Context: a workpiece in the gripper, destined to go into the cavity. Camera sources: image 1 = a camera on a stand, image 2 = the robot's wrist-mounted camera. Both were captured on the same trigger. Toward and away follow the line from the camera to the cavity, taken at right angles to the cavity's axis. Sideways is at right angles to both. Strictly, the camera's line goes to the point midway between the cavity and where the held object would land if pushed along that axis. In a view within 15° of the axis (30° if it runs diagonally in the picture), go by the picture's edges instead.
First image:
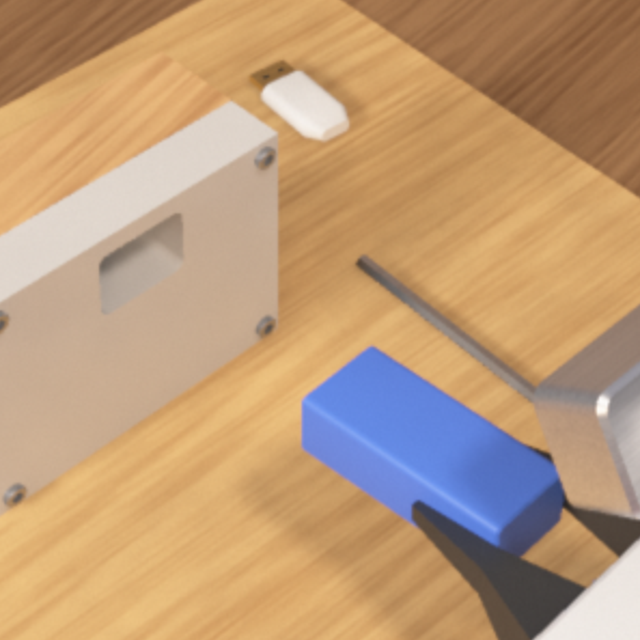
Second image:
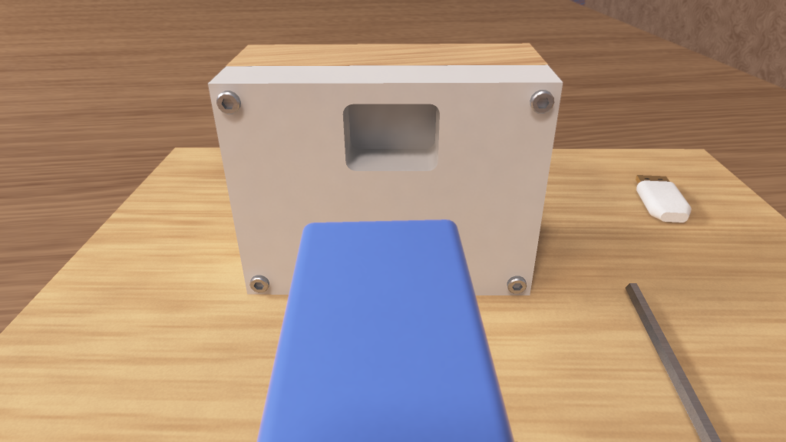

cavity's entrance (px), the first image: (142, 263)
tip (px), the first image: (336, 396)
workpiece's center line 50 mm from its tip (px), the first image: (484, 495)
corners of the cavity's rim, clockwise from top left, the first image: (98, 260), (182, 208), (184, 266), (101, 318)
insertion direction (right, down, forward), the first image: [-0.77, -0.49, 0.42]
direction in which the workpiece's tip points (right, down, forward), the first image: [-0.80, -0.45, 0.40]
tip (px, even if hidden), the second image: (381, 266)
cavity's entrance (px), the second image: (391, 138)
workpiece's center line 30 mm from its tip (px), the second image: (384, 393)
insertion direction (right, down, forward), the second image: [0.02, -0.51, 0.86]
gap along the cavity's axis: 75.7 mm
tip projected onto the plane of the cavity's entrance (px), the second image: (389, 120)
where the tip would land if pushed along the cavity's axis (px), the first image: (140, 248)
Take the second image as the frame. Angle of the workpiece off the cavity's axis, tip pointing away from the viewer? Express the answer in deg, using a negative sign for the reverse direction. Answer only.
1
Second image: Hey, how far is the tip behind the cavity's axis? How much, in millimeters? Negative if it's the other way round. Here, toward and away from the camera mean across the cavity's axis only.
-5.9
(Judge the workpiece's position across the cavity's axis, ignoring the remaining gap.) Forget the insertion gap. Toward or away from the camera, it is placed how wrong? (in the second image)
Too much toward the camera
